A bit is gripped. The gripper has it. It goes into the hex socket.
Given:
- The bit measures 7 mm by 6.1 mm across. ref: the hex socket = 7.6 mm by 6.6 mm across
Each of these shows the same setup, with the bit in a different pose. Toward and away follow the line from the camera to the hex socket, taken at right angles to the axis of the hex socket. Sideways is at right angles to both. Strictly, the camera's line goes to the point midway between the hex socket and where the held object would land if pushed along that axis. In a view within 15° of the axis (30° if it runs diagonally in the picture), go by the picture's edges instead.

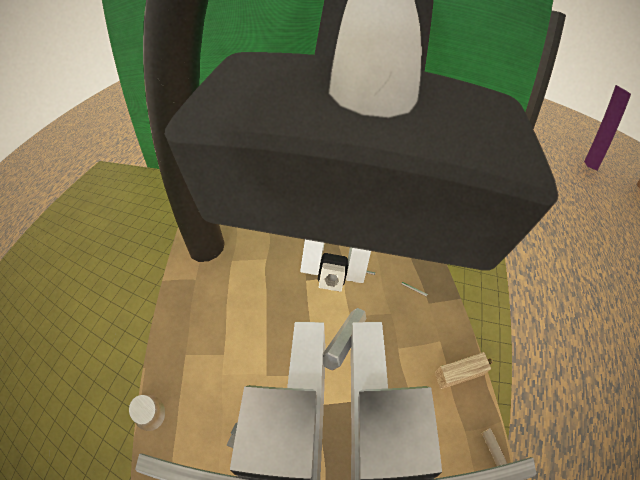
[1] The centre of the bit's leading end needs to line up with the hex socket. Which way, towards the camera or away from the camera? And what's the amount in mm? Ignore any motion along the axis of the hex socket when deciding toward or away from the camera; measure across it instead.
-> 3 mm towards

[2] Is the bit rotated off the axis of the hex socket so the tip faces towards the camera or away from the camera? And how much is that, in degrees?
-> 3° away

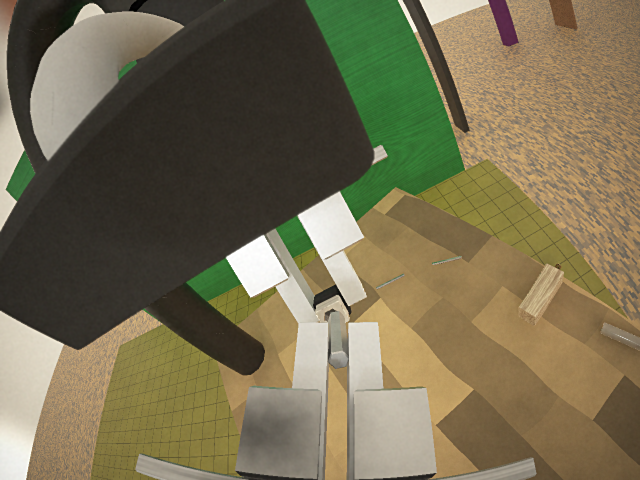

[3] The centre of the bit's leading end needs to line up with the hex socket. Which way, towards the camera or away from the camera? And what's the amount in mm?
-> 1 mm away

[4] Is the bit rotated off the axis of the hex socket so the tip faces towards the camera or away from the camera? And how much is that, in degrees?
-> 0°

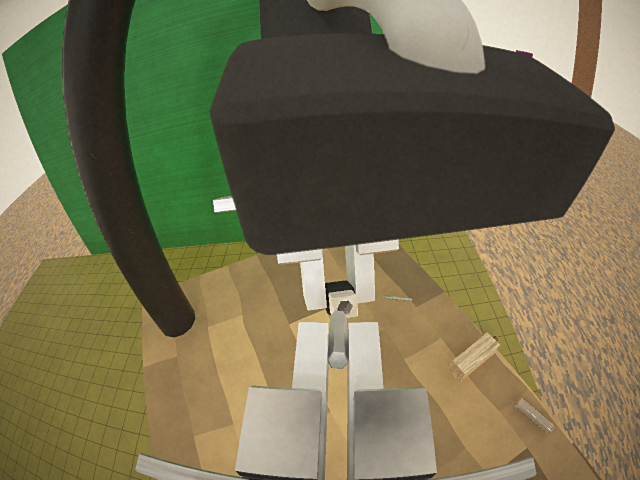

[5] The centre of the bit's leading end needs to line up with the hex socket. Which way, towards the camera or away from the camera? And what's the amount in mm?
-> 3 mm away

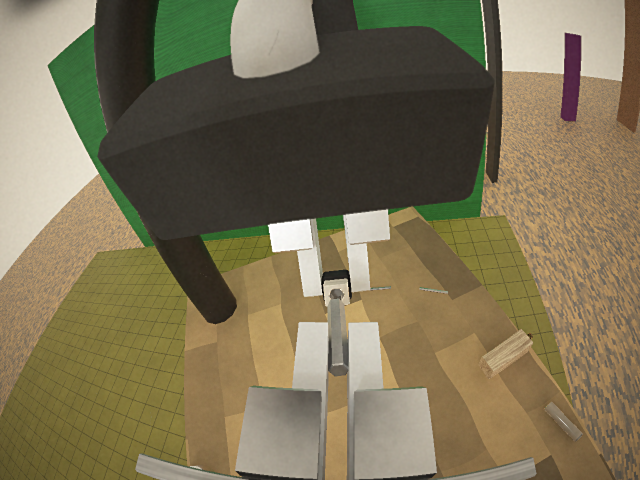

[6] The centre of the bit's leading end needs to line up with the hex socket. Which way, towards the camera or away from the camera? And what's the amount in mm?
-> 3 mm away

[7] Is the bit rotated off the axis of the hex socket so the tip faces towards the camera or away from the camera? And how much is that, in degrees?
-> 15° towards

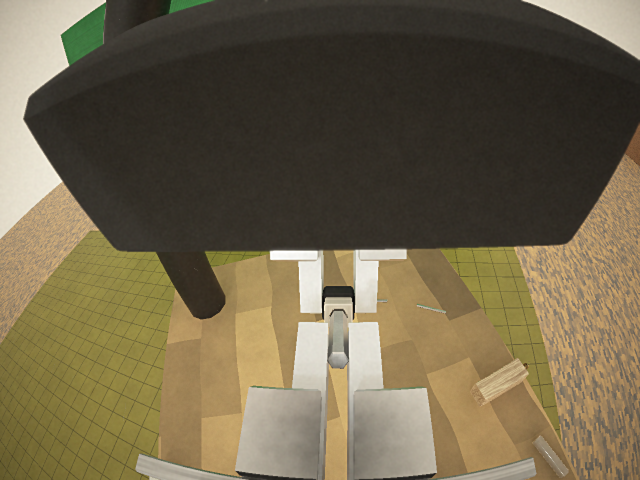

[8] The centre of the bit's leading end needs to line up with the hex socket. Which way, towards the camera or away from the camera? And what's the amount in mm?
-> 0 mm

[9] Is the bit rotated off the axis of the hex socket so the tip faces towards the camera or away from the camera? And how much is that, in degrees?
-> 0°

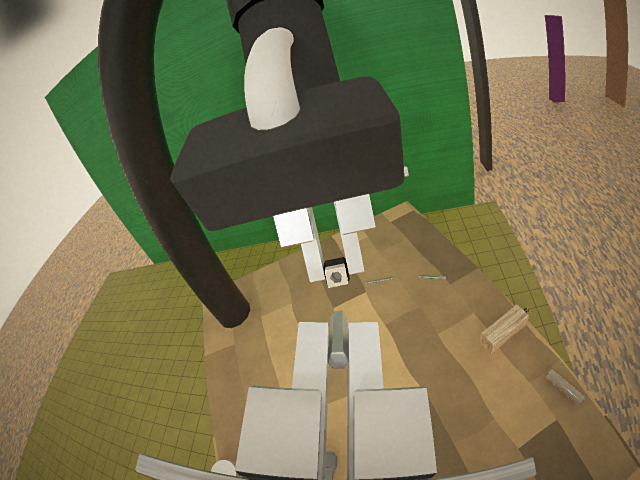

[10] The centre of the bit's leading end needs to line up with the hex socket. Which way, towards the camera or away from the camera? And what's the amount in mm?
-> 3 mm towards

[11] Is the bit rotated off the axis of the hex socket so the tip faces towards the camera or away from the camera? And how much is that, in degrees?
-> 0°

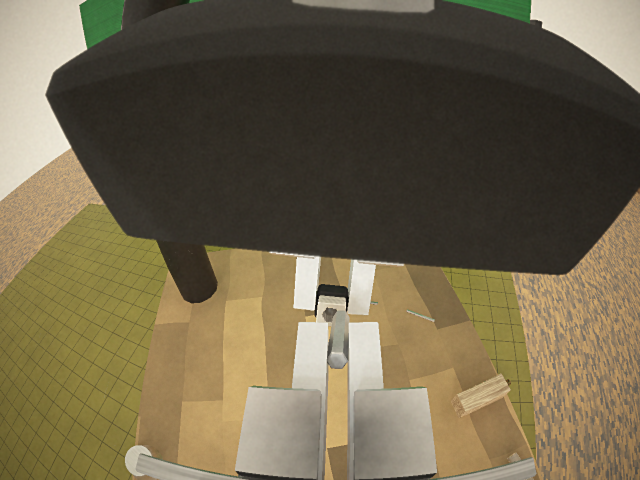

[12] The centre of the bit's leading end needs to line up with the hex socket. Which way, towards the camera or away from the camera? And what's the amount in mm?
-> 0 mm

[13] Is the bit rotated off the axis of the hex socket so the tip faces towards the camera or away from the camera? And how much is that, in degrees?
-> 0°

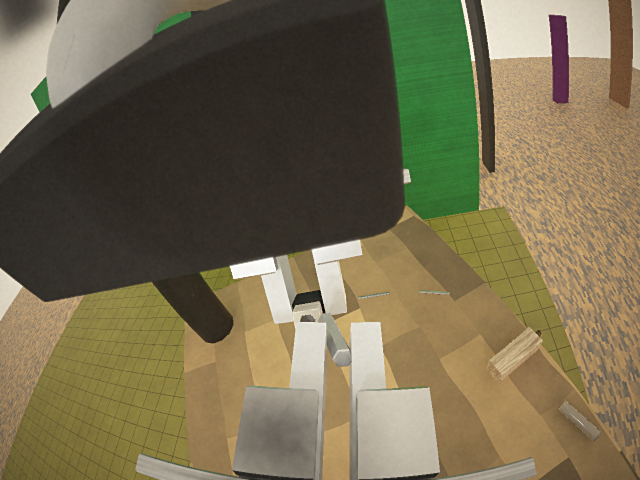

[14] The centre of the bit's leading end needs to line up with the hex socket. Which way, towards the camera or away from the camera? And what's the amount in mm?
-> 3 mm away

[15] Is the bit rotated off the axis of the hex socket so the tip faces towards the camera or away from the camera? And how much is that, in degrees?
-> 5° away
